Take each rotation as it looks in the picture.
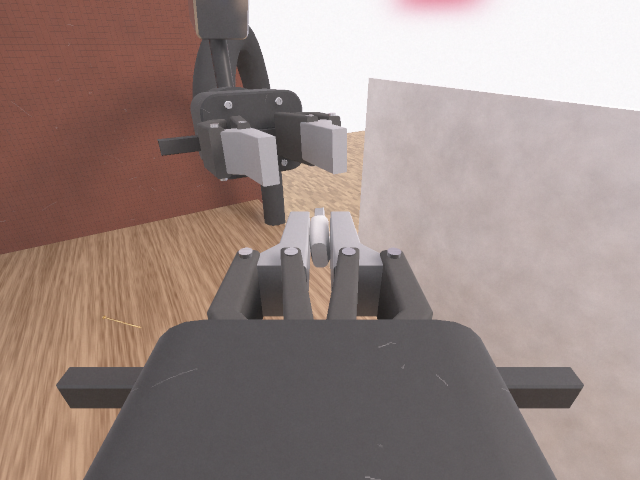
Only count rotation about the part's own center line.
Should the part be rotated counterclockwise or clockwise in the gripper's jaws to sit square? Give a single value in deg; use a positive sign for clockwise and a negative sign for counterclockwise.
5.7

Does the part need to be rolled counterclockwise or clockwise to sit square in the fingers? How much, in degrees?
5.7° clockwise
